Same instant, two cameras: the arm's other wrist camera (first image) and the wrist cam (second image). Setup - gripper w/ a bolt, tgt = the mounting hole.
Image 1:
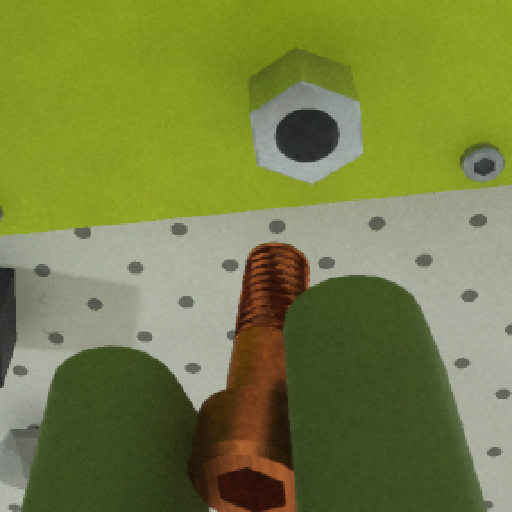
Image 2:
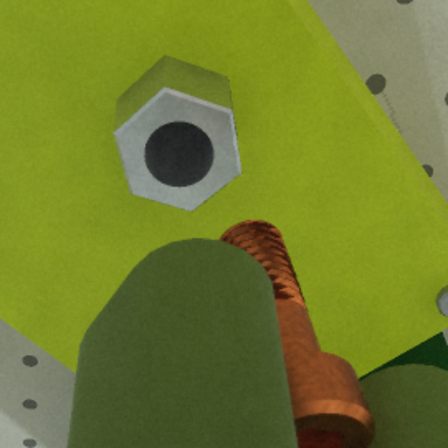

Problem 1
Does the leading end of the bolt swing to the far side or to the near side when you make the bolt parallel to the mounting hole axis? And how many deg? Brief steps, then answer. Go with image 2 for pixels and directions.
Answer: Leading end at [248, 246]
20 mm back along its center line: [288, 378]
If it were straight, that would be at [264, 367]
The difference has a component of 14.3 px to the far side
At about 7.58 px/mm, that's 14.3 / 7.58 = 1.9 mm
Its tail end leans asin(1.9 / 20) = 5° that way, so its leading end points to the near side
Final answer: 5° to the far side

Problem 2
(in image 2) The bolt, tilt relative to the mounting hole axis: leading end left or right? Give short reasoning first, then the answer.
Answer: Leading end at [248, 246]
20 mm back along its center line: [288, 378]
If it were straight, that would be at [264, 367]
The difference has a component of 23.8 px right
At about 10.52 px/mm, that's 23.8 / 10.52 = 2.3 mm
Its tail end leans asin(2.3 / 20) = 7° that way, so its leading end points left
Final answer: left

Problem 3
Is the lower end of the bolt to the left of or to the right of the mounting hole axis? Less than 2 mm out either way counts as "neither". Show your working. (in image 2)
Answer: Leading end at [248, 246], mounting hole at [179, 155]
Gap along the axis ≈ 19.3 mm
Pushed straight in, it lands at [237, 161]
Its miss has a component of 57.9 px right
Scale that way ≈ 7.71 px/mm
Offset = 57.9 / 7.71 = 7.5 mm
Final answer: right

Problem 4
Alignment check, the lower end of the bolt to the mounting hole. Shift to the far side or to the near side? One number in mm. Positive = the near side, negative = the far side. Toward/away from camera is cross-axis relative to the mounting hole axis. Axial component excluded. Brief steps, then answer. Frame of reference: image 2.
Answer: Image 2: leading end at [248, 246], mounting hole at [179, 155]
Image 1: leading end at [277, 264], mounting hole at [307, 135]
Let g be the gap along the axis, d the offset away from image 2's camera, and s the offset to the right in image 2
s ≈ 7.5 mm
In image 2 it looks 9.8 mm out along the axis: 0.46 g + 0.88 d - 0.07 s = 9.8
In image 1 it looks 14.9 mm out along the axis: 0.56 g - 0.51 d + 0.66 s = 14.9
Solving: g = 19.3 mm, d = 1.7 mm
Final answer: 1.7
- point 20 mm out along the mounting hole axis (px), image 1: [321, 230]
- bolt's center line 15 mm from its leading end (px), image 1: [265, 366]
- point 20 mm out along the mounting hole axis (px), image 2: [181, 243]
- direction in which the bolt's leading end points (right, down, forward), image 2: [-0.14, -0.78, 0.61]
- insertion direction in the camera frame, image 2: [-0.02, -0.73, 0.68]
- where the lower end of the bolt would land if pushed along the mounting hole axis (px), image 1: [270, 170]
